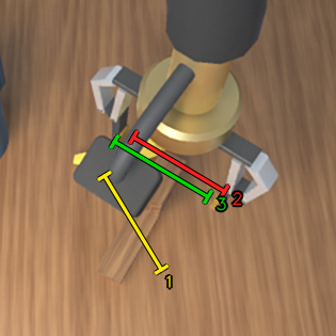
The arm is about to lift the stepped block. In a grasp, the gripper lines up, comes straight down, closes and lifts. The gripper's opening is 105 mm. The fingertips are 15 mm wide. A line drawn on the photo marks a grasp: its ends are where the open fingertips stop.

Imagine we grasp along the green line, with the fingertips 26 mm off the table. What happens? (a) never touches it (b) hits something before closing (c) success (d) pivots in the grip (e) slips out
c
